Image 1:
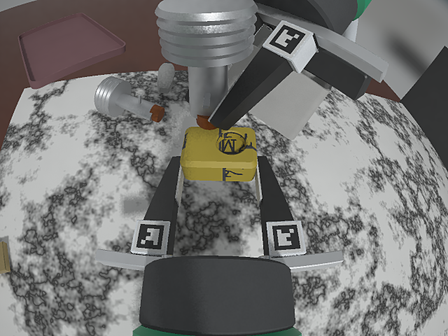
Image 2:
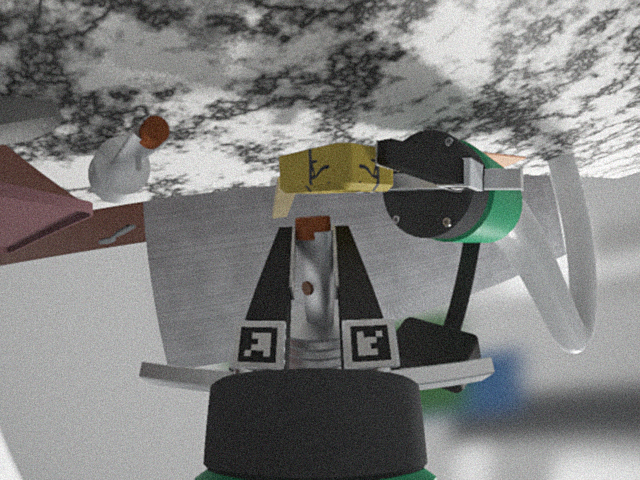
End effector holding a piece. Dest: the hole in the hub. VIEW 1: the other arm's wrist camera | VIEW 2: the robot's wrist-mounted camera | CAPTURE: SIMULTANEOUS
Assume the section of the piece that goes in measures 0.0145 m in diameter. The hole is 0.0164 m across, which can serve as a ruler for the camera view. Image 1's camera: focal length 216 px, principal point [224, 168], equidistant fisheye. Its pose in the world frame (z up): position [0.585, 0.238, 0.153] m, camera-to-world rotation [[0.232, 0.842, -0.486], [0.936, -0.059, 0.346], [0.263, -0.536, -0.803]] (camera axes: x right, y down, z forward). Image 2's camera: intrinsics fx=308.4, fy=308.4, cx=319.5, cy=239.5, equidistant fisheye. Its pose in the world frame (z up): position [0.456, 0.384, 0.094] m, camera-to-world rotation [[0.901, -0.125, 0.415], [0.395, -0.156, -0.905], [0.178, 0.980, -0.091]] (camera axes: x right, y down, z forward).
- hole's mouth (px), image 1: [231, 141]
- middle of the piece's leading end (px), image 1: [209, 120]
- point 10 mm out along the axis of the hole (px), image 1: [231, 129]
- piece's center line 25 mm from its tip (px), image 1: [208, 83]
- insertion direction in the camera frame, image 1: [0.00, 0.55, 0.84]
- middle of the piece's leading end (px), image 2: [312, 216]
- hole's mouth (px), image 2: [344, 191]
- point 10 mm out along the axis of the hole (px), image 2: [344, 217]
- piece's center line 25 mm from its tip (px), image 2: [316, 276]
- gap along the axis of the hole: 1.0 cm
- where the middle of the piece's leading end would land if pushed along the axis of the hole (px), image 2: [311, 192]
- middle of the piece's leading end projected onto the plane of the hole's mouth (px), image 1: [210, 132]
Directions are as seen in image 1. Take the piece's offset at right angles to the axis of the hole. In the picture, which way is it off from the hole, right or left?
left
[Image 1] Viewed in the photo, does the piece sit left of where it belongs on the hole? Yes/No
Yes
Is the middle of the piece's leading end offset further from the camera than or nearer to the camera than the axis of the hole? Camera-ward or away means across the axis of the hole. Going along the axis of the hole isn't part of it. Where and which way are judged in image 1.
further
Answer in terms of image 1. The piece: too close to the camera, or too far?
Too far
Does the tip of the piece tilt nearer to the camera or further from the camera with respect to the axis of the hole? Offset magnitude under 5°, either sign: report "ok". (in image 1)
ok
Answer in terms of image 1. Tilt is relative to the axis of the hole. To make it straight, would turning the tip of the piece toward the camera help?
Yes
